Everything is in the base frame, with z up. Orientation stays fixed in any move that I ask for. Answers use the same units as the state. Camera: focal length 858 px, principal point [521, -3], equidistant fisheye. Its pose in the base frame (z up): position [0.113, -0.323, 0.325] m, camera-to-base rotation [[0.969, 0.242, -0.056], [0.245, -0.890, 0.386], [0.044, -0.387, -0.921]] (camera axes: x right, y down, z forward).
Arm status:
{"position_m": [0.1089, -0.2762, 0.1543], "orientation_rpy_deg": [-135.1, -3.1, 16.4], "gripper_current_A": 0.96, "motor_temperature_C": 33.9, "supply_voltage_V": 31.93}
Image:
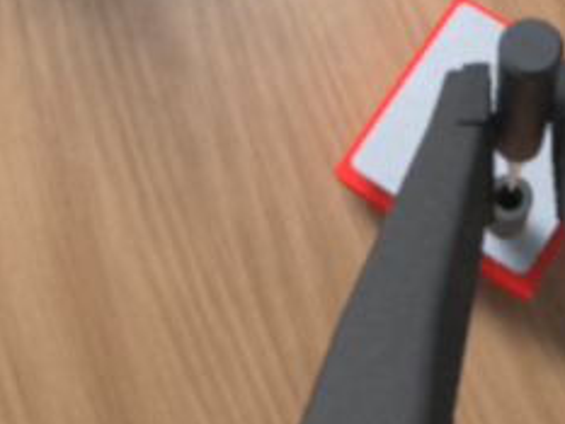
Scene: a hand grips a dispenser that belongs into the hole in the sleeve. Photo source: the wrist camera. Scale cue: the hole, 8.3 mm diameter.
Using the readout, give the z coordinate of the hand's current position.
0.1543
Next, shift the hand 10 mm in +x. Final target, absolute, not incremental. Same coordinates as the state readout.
[0.1189, -0.2762, 0.1543]
